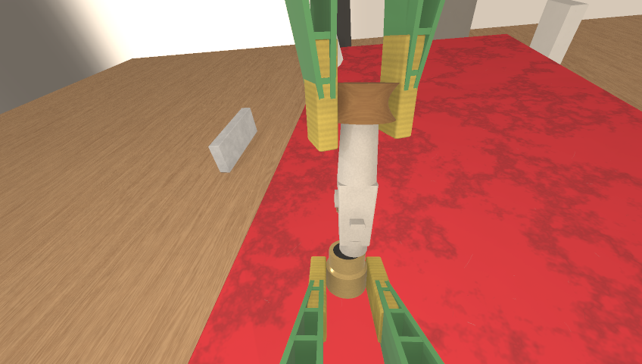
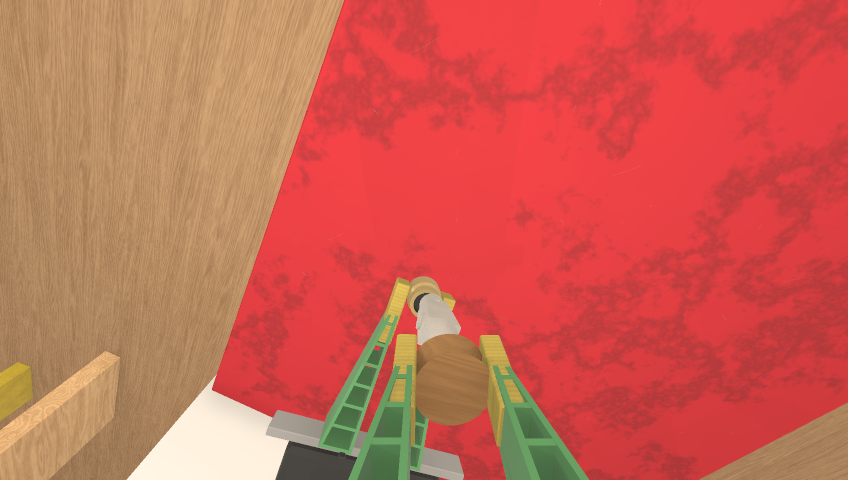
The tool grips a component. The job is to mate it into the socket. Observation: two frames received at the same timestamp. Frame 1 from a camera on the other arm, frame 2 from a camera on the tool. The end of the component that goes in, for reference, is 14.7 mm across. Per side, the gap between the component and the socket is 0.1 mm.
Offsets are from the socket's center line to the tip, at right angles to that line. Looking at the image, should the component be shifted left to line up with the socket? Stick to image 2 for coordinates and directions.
Yes
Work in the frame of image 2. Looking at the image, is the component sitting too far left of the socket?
No
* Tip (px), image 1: [352, 248]
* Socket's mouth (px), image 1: [347, 250]
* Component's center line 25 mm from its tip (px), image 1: [355, 207]
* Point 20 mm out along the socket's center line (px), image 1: [348, 217]
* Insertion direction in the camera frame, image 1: [0.00, 0.92, 0.38]
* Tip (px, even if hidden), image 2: [431, 304]
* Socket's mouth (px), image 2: [425, 304]
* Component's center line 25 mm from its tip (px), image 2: [435, 322]
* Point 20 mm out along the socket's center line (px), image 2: [428, 318]
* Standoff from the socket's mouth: 0 mm
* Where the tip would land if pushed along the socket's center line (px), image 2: [431, 304]
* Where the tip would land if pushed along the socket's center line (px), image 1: [352, 249]
